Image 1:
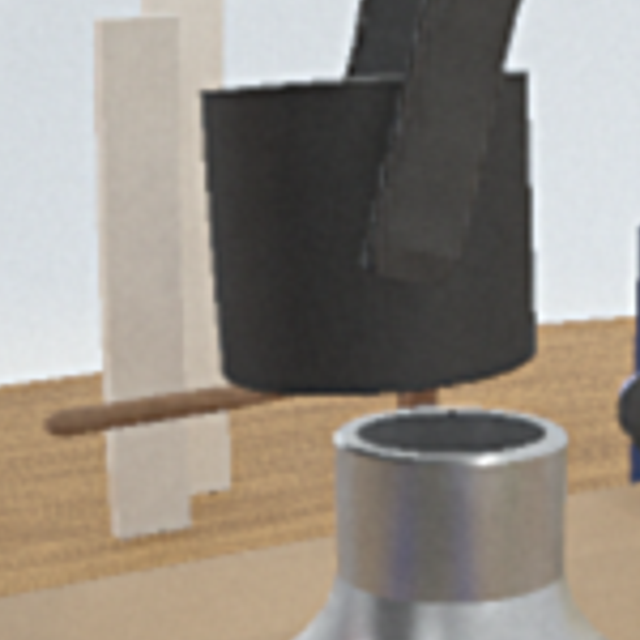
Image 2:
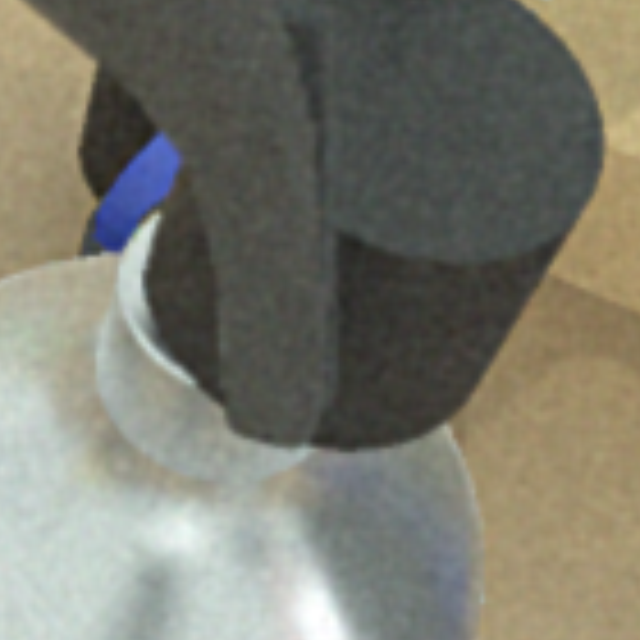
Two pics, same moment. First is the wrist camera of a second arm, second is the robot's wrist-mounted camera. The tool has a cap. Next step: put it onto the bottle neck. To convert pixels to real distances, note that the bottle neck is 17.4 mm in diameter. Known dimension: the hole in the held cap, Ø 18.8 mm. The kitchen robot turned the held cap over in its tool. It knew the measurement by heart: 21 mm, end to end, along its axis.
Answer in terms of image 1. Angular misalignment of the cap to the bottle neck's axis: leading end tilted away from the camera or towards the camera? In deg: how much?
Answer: Away, 1°

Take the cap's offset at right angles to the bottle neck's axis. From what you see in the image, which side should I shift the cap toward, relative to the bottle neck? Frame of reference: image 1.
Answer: The right

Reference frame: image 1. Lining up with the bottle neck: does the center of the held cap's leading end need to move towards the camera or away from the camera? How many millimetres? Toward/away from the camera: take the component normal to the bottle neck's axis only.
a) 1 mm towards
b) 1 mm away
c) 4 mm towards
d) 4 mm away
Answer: a

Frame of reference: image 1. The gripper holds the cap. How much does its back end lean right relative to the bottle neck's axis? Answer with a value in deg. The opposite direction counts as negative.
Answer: -3

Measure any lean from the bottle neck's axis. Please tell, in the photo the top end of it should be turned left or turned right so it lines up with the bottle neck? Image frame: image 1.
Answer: right

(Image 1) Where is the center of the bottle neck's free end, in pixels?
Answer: [451, 431]

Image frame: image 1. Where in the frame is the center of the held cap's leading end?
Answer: [379, 362]

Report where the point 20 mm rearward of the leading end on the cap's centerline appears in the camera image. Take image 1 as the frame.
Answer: [364, 92]

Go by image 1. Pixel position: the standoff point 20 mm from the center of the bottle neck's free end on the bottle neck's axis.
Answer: [454, 161]

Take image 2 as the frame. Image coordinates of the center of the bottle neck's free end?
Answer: [246, 290]

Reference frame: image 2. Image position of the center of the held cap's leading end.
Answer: [320, 298]

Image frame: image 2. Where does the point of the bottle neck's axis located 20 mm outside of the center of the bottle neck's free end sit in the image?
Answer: [309, 99]

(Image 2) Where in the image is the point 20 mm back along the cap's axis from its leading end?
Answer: [413, 109]

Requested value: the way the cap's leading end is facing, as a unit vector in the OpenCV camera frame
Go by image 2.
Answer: [-0.29, 0.59, 0.76]

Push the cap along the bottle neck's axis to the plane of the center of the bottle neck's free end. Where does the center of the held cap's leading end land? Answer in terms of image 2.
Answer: [304, 342]

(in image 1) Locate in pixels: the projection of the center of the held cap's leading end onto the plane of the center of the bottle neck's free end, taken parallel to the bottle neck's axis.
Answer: [379, 427]
